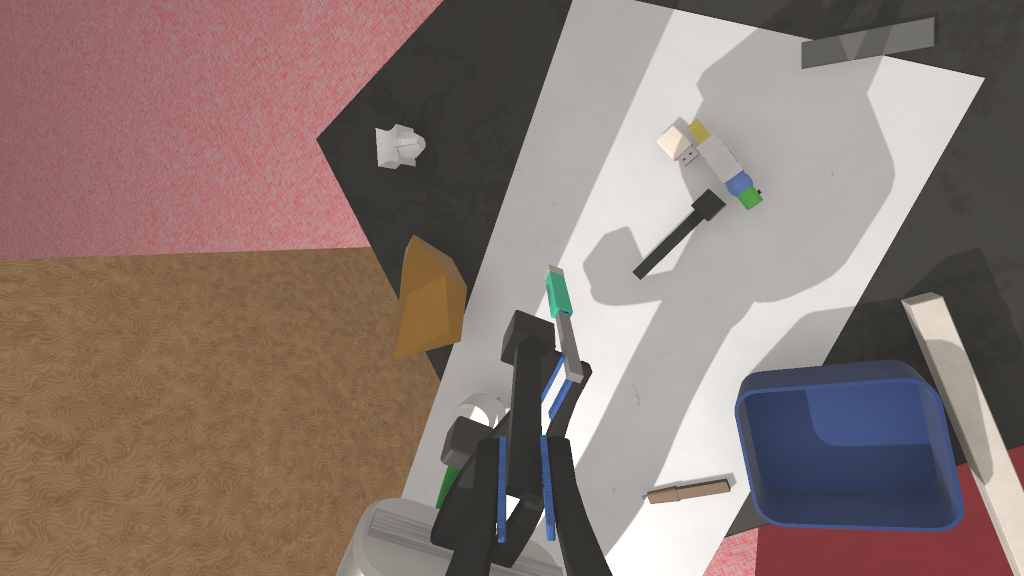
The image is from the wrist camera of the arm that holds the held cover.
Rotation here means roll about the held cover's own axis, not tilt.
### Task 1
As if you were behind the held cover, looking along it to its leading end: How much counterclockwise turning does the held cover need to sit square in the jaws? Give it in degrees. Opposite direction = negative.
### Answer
24
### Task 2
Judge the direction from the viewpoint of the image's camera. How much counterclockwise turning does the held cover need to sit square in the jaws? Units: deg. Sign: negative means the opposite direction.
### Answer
24
